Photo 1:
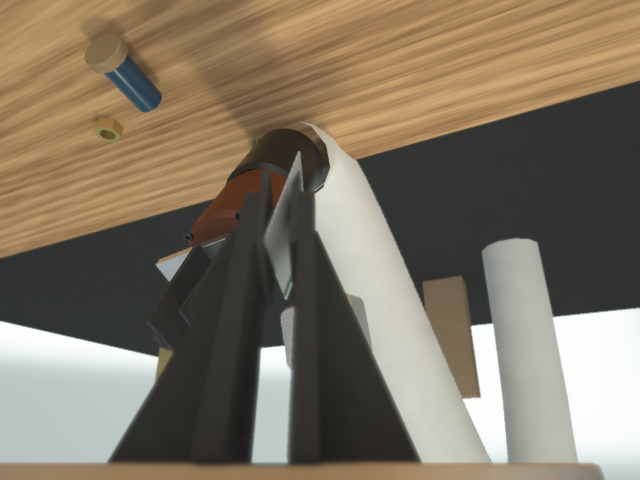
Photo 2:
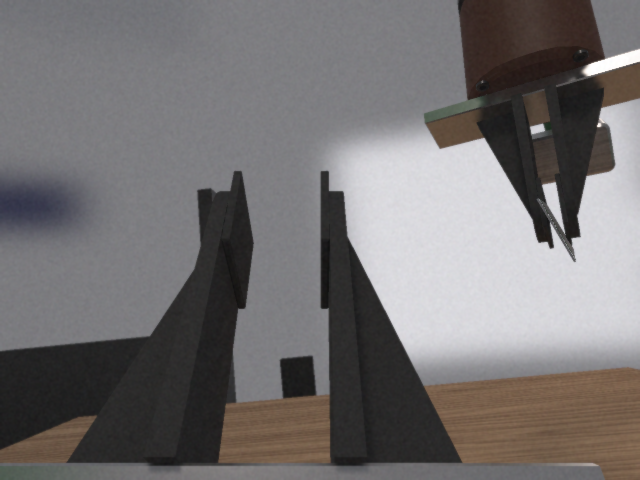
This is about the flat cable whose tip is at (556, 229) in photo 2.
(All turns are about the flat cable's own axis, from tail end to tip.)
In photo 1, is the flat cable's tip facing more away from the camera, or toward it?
Away

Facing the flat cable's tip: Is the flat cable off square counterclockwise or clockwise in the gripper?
Counterclockwise
